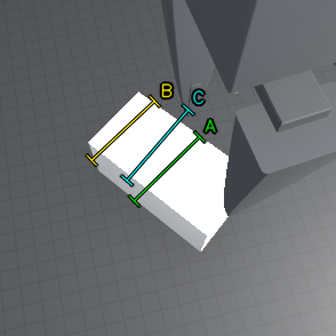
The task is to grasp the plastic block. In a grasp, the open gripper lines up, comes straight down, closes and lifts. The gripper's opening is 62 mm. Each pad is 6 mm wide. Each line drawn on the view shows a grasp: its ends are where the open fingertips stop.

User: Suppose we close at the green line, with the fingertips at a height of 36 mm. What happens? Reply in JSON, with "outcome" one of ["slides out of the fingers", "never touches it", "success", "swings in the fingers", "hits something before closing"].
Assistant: {"outcome": "success"}
